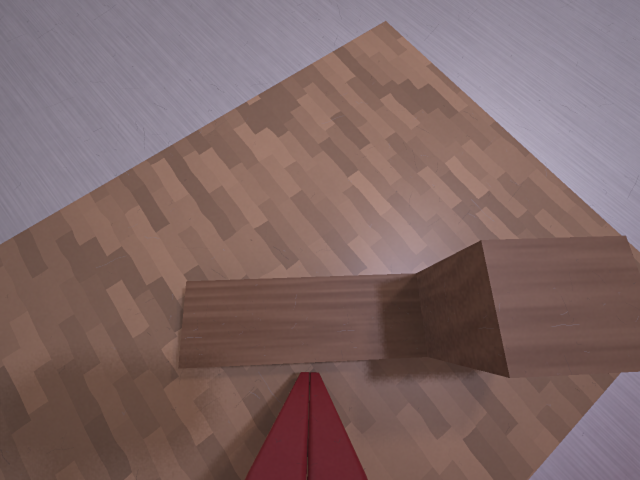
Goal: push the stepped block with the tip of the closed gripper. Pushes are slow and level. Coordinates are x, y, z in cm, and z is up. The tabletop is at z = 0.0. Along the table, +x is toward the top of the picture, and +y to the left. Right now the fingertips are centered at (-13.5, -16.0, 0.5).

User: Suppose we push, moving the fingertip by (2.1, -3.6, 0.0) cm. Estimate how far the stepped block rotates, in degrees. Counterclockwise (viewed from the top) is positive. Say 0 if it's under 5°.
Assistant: -13

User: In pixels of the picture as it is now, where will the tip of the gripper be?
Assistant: (381, 332)
